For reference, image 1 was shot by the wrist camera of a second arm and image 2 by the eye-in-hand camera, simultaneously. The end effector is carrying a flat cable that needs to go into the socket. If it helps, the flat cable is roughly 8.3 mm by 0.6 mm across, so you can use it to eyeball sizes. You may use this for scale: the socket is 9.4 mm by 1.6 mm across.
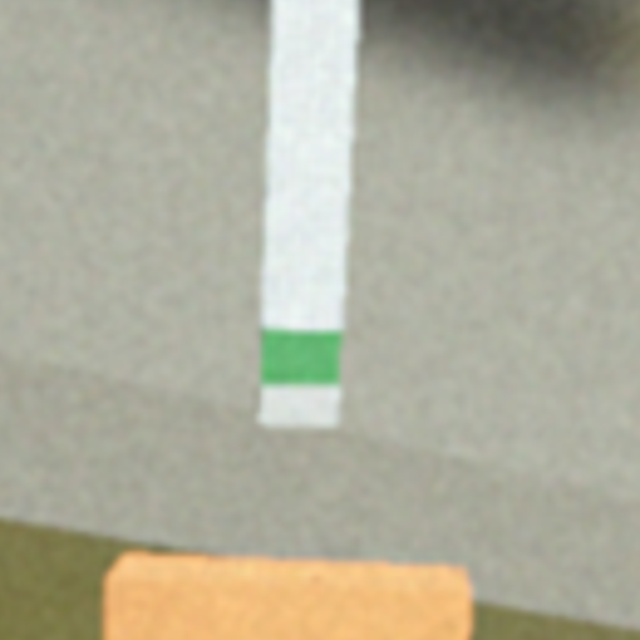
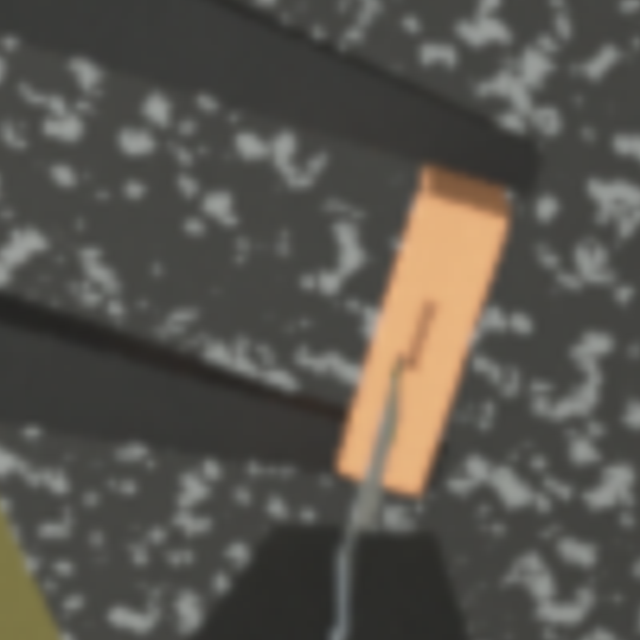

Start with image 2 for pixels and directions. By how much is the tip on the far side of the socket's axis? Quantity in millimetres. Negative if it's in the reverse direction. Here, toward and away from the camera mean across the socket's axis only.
2
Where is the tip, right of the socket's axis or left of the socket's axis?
Left
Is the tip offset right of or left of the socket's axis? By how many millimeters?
2 mm left
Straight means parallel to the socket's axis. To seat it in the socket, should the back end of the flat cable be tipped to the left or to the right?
right
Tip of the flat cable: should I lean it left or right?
Left.
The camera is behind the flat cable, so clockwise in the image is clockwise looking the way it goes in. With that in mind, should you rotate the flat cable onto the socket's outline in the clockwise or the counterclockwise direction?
Rotate it in the clockwise direction.
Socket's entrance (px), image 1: x=275, y=573
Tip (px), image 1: x=298, y=424
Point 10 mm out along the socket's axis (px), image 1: x=278, y=482
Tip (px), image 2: x=398, y=386
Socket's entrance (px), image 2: x=422, y=335
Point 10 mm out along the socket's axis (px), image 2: x=418, y=358
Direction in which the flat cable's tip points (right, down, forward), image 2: [0.05, -0.24, 0.97]
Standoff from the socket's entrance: 17 mm
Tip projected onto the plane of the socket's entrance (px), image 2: x=405, y=345
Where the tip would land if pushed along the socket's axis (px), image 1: x=293, y=577
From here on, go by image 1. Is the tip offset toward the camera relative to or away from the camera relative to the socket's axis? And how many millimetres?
2 mm toward
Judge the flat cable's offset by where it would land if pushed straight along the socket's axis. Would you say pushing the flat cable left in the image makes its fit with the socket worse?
No
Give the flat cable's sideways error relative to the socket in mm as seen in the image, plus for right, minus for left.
+2 mm
